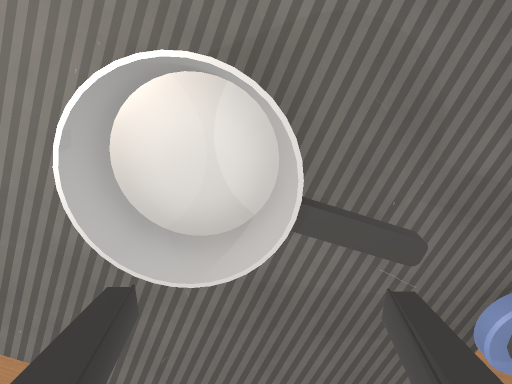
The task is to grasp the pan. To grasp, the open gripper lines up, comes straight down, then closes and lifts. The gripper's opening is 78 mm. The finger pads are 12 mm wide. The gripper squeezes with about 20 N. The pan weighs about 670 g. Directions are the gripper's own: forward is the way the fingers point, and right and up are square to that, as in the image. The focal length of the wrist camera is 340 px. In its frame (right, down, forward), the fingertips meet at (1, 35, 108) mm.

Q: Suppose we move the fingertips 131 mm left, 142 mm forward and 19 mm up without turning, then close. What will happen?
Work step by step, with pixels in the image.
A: Open fingertips: (15, 138) and (127, 139)
Their height above the table: 37 mm
Way in: clear.
The fingers overlap it by 22 mm from their tips.
Width at the pads: 11 mm
Once gripped, the pads press on it about 15° from head-on.
Weight: about 670 g
Center of mass: (197, 169), 82 mm horizontally from the middle of where it's gripped
That's more twist than the pads can resist.
Answer: It swings in the fingers, since they grip too far from its center of mass.

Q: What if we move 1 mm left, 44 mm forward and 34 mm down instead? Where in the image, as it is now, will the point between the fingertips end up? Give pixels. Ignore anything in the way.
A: (258, 298)

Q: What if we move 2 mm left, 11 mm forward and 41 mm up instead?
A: (255, 166)
